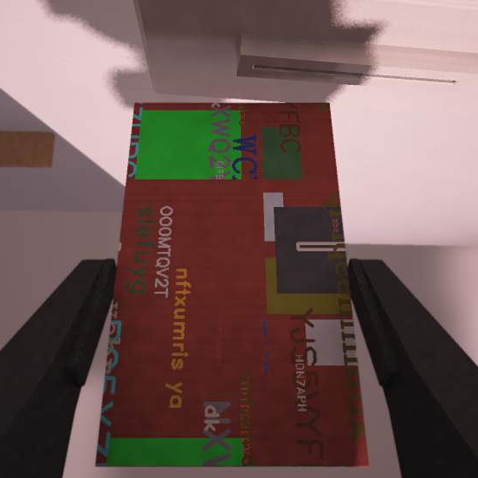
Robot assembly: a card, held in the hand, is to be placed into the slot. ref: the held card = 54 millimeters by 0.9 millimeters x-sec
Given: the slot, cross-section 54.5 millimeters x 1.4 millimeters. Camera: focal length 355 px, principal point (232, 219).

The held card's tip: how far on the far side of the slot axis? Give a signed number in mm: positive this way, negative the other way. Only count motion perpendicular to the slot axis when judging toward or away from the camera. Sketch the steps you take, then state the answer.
Tip at (232, 103), slot at (357, 75)
Gap along the axis ≈ 5.0 mm
Pushed straight in, it lands at (232, 86)
Its miss has a component of 2.5 px away from the camera
Scale that way ≈ 1.98 px/mm
Offset = 2.5 / 1.98 = 1.3 mm
Final answer: 1.3
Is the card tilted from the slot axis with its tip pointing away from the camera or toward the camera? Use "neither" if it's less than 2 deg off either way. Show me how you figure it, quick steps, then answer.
If it were straight, the card would be seen about 63° from end-on
It's seen about 53° from end-on
Its tail end leans 63 - 53 = 10° toward the camera, so its tip points away from the camera
Final answer: Away
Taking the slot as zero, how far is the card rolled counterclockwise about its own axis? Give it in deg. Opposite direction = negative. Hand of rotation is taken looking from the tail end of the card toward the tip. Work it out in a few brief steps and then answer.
Across its tip, its midline runs from (139, 103) to (324, 103)
Matched to the slot, that would run from (138, 97) to (321, 109)
So it's rolled about 6° counterclockwise
Final answer: 6
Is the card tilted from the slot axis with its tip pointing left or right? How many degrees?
3 deg left
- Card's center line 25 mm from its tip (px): (232, 185)
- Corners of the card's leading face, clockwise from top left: (139, 102), (324, 102), (323, 104), (140, 104)
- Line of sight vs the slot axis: 60 deg
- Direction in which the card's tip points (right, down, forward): [0.00, -0.94, 0.33]
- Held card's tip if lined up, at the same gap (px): (358, 93)
